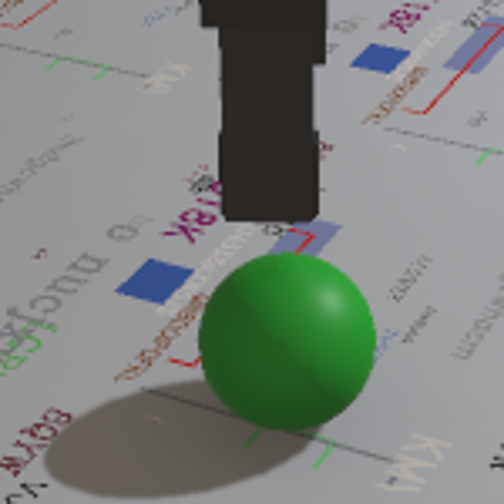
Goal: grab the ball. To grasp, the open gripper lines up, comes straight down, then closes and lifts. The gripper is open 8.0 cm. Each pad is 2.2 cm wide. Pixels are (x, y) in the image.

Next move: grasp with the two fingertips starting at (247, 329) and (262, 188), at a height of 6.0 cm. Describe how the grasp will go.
The fingers miss it, and close on air.
